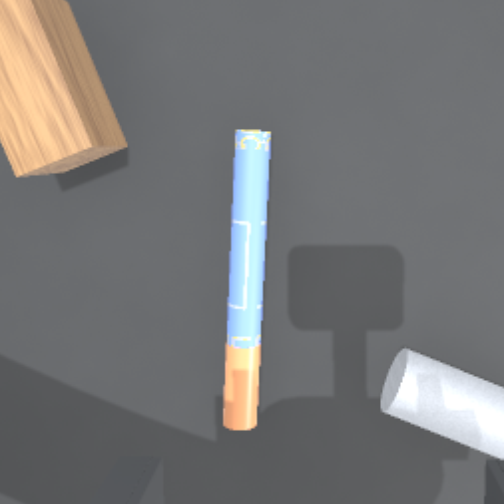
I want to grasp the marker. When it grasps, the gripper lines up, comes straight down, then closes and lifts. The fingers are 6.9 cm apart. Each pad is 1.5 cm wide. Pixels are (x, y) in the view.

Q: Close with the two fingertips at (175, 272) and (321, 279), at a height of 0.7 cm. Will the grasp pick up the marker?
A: Yes
